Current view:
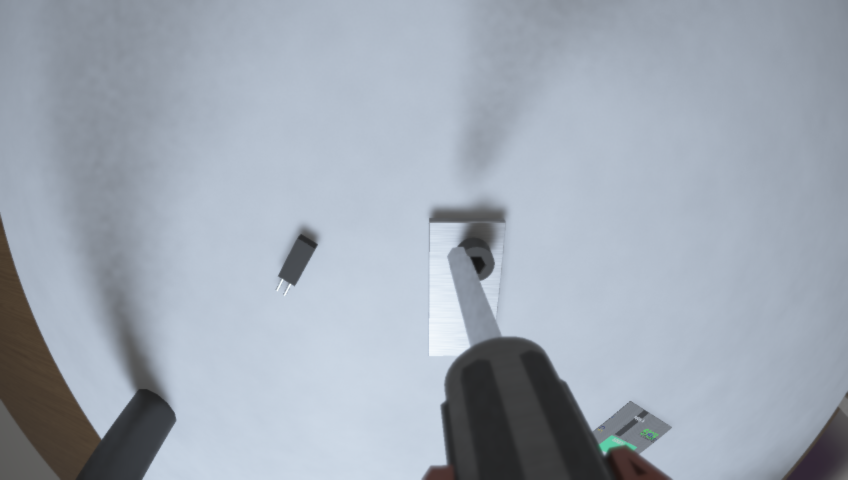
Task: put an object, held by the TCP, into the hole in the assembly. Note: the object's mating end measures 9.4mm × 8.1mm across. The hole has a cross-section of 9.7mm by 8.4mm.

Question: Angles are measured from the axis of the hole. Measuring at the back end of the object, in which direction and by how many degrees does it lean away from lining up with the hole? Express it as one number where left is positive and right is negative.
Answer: -3°
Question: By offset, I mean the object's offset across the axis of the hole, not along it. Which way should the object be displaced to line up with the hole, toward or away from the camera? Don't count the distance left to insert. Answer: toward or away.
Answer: away
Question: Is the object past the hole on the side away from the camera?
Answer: No
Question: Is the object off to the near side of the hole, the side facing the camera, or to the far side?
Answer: near
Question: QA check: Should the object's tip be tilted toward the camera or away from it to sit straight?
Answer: The tip should be tilted 2° toward the camera.
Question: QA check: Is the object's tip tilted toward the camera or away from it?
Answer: The tip is tilted 2° away from the camera.
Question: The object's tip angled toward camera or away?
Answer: away
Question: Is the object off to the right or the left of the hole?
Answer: It's off to the left.
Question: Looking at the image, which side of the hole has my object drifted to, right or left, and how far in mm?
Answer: Left, 7.0 mm
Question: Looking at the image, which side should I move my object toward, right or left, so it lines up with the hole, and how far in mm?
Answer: Right, 7.0 mm
